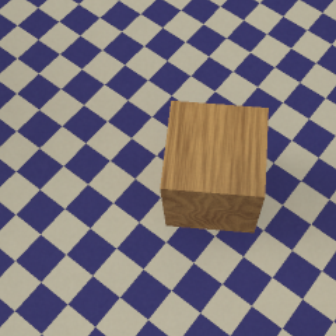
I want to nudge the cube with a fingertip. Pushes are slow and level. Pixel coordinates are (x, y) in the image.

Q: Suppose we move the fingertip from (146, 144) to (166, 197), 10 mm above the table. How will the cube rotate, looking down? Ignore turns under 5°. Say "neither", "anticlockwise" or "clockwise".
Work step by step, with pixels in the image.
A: In the image, it goes mostly down.
The center of mass is at (214, 169). Projected to the push's height, it's at (214, 178).
The push's line passes left of the center of mass.
Pushing down, left of the center of mass, turns it counterclockwise.
Answer: anticlockwise
